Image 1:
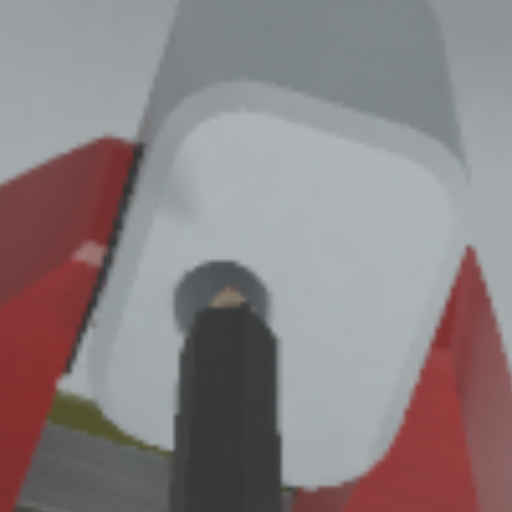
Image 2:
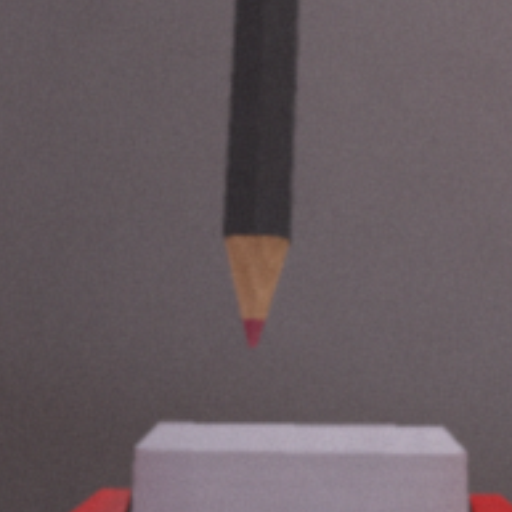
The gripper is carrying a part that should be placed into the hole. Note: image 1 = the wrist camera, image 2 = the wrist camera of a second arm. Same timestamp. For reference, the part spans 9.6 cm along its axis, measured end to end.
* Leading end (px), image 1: (230, 289)
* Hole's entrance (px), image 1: (221, 307)
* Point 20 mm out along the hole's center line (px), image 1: (211, 416)
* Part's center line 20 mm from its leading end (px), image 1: (227, 400)
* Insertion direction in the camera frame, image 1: [0.02, -0.27, 0.96]
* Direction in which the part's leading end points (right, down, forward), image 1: [0.00, -0.26, 0.96]
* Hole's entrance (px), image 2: (253, 424)
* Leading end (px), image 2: (252, 346)
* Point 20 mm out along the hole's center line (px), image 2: (258, 211)
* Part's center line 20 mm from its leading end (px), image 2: (261, 151)
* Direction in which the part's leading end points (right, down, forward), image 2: [-0.03, 0.95, -0.32]
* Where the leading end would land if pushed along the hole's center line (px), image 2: (250, 424)
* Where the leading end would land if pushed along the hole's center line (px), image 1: (233, 254)
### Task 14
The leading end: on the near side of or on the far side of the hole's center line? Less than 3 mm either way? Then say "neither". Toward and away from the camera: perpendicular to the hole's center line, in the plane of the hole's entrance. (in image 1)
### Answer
Near side
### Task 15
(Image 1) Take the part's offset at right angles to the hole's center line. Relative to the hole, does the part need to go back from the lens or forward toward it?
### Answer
Back from the lens, 5.1 mm.
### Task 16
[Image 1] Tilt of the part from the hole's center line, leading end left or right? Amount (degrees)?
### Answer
1.4° left
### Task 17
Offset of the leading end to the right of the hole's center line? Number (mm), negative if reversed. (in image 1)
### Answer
0.6
